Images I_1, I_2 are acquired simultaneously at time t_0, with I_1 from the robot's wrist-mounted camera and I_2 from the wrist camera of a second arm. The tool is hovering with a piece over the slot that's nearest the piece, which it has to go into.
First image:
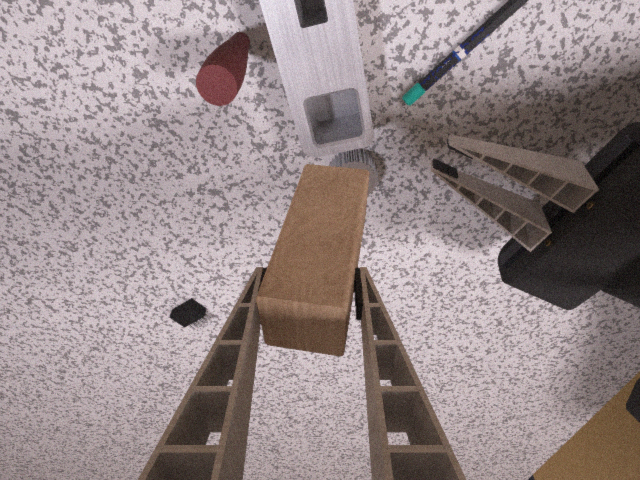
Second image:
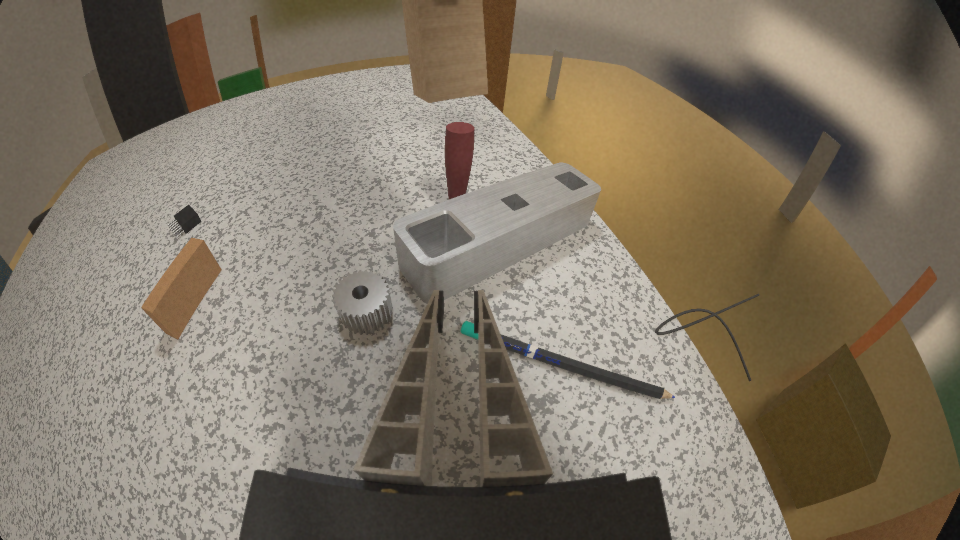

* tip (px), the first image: (336, 192)
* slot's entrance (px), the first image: (335, 119)
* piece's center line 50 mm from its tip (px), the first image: (316, 273)
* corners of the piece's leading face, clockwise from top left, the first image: (304, 163), (369, 169), (365, 219), (306, 213)
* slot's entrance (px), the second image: (439, 232)
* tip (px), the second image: (449, 93)
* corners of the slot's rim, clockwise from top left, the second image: (406, 226), (447, 210), (474, 237), (430, 257)
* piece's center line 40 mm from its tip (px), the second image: (441, 14)
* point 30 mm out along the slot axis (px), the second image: (439, 194)
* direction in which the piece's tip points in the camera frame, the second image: [0.07, 0.75, 0.66]
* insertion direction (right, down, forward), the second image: [-0.06, 0.65, 0.75]
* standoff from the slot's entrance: 90.3 mm
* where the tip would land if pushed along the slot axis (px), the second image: (445, 229)
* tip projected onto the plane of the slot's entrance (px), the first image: (332, 112)

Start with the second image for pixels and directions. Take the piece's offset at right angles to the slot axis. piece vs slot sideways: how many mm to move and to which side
3.6 mm, left

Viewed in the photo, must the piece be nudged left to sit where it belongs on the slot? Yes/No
Yes

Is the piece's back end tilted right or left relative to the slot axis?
left

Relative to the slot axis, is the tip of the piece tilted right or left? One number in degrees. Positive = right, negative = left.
7

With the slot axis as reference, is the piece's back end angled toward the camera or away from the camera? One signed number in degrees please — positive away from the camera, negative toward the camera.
8

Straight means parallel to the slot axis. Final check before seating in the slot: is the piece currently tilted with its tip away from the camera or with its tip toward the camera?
It is tilted with its tip 8° toward the camera.

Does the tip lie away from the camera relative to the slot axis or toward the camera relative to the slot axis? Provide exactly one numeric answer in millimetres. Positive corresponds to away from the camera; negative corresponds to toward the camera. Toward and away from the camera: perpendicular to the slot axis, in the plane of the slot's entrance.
2.8

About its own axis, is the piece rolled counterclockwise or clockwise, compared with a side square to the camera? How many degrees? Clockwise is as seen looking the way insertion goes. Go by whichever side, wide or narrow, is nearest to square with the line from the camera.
counterclockwise, 18 deg

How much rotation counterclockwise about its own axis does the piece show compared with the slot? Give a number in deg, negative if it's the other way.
-13
